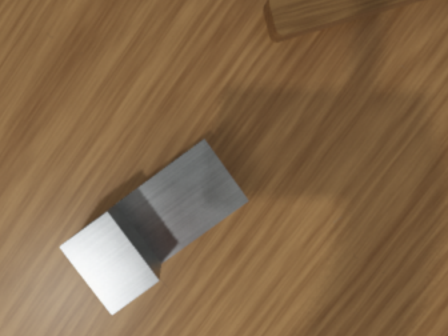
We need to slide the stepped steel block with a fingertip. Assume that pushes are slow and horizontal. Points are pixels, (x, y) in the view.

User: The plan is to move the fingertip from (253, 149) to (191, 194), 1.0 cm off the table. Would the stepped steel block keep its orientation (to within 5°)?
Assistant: Yes.
